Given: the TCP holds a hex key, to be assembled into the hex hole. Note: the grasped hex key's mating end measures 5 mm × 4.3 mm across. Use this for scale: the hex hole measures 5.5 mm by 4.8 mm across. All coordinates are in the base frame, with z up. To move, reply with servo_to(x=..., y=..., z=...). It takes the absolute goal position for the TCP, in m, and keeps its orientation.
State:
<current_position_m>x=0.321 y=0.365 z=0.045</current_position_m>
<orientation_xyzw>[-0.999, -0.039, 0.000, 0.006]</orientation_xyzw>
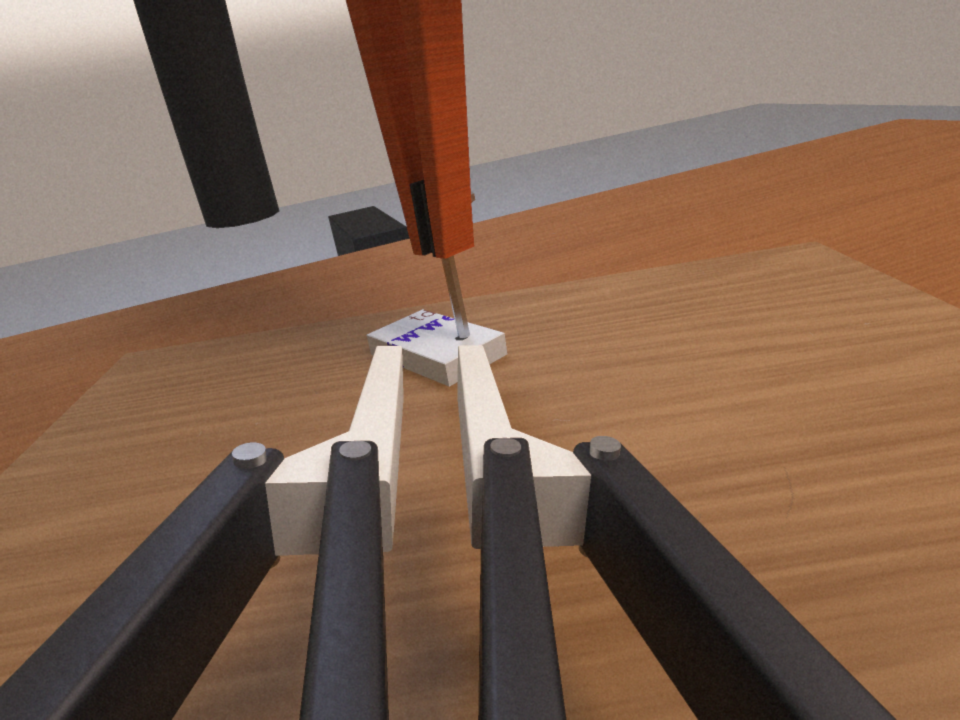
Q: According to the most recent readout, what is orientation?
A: [-0.999, -0.039, 0.000, 0.006]
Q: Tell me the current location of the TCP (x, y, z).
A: x=0.321 y=0.365 z=0.045
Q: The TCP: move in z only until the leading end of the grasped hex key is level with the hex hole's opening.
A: servo_to(x=0.321, y=0.365, z=0.045)
